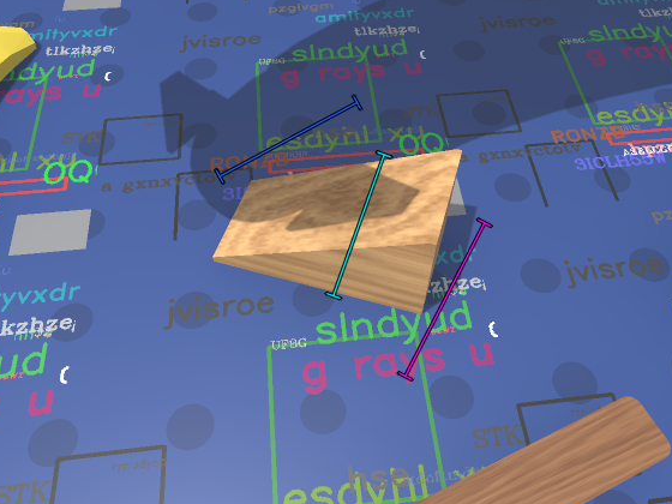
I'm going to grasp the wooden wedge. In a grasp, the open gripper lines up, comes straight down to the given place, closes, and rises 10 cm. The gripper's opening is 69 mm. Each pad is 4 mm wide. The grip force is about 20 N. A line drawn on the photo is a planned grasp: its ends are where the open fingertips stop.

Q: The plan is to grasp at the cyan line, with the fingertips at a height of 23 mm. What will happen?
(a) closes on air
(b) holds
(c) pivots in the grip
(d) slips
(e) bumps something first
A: b
